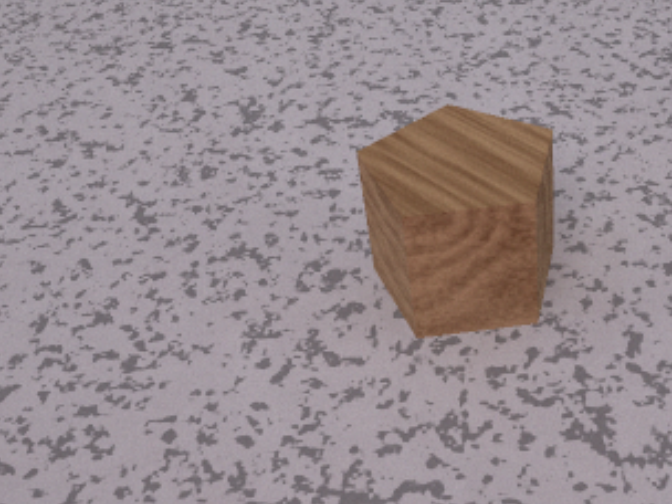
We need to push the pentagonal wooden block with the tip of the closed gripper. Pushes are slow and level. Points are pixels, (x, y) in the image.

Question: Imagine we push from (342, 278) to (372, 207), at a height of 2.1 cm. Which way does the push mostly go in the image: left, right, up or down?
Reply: up

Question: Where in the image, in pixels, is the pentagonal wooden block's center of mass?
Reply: (463, 220)

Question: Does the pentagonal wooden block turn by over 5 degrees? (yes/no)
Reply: yes
